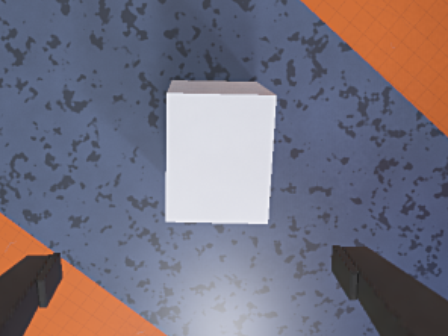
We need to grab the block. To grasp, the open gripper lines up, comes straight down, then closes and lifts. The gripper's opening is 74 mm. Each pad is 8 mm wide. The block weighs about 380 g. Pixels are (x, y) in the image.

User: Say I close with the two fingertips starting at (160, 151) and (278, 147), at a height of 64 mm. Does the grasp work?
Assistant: Yes
